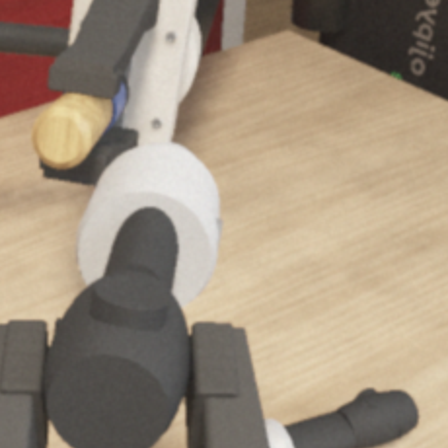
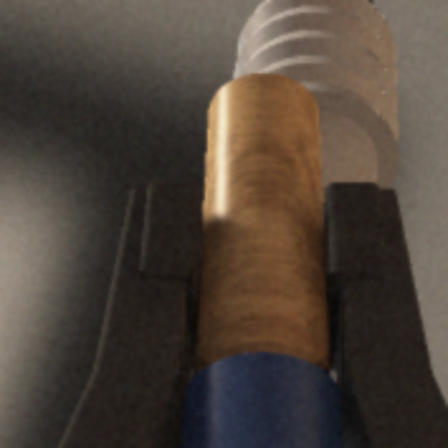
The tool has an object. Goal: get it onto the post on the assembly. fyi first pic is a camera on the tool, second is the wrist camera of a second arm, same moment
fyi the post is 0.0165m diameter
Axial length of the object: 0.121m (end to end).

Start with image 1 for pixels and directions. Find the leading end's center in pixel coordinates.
x=161, y=185

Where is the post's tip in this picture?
x=59, y=139

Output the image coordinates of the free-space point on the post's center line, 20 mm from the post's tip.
x=45, y=154

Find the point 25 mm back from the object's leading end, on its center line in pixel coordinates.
x=154, y=214

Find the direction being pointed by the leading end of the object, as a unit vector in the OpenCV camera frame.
[0.15, -0.49, 0.86]

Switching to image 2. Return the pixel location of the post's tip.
x=263, y=107

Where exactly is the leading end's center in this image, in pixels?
x=307, y=237

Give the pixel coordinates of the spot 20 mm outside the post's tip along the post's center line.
x=264, y=28

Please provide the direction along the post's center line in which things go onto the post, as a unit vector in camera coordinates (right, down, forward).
[-0.01, 0.73, -0.68]

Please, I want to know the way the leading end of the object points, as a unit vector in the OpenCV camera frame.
[-0.06, 0.72, -0.69]

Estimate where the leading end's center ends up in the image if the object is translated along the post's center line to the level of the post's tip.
x=307, y=241

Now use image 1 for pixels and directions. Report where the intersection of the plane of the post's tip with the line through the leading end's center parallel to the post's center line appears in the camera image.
x=161, y=184

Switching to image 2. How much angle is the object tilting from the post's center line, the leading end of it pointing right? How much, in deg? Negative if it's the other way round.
-3

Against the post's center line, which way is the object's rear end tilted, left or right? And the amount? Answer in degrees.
3° right

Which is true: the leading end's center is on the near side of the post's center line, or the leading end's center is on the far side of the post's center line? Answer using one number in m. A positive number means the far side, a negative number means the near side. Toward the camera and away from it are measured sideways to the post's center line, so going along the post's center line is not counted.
0.0294

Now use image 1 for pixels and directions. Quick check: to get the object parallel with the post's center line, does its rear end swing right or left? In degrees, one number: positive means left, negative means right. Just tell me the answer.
0

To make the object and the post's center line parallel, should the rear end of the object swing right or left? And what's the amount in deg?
0°

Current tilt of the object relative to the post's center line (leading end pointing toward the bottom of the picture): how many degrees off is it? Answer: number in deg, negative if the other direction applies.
-3

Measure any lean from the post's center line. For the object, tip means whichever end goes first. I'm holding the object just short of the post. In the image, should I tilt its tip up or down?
Down
